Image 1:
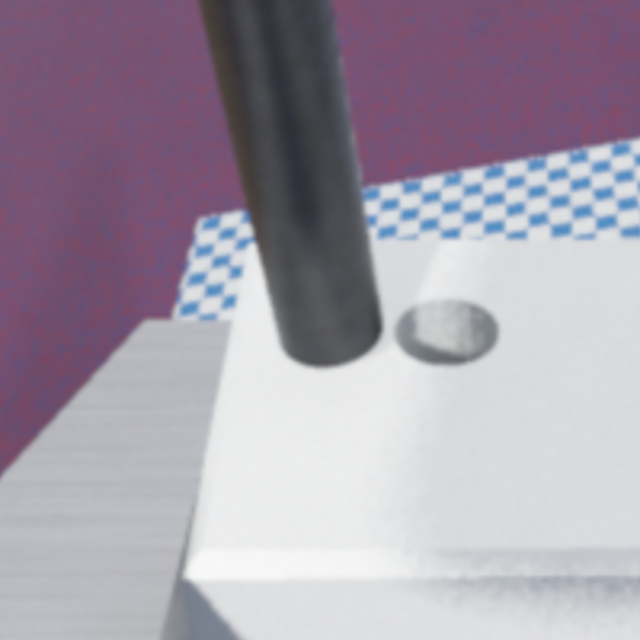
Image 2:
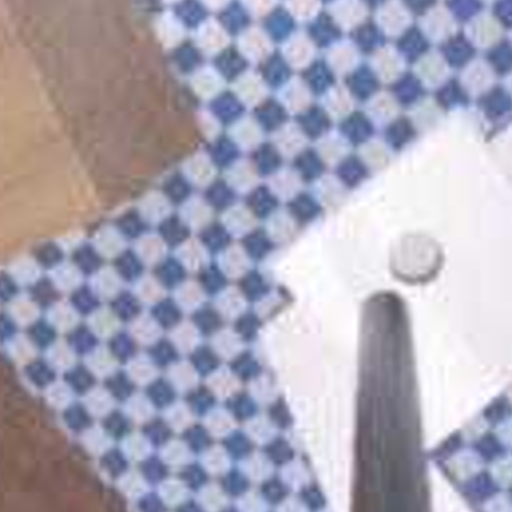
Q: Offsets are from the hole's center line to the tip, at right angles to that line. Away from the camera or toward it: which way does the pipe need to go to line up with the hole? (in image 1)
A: away
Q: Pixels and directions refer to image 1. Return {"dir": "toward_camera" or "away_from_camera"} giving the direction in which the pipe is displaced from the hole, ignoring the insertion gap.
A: {"dir": "toward_camera"}
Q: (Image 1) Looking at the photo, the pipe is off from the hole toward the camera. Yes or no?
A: Yes
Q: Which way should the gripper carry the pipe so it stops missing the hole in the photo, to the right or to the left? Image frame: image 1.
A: It should carry it to the right.
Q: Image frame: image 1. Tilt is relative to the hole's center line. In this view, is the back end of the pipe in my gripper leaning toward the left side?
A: Yes
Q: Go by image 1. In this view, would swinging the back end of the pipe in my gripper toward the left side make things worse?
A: Yes
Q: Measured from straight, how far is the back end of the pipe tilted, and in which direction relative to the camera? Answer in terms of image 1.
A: 6°, toward the camera
